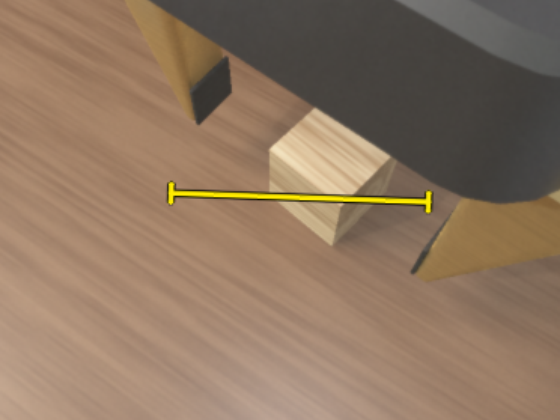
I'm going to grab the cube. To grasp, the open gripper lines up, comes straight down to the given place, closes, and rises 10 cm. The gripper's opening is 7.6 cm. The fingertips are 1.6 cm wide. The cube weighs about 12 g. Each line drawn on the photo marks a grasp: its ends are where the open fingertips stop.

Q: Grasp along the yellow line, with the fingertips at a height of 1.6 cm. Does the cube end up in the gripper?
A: No.
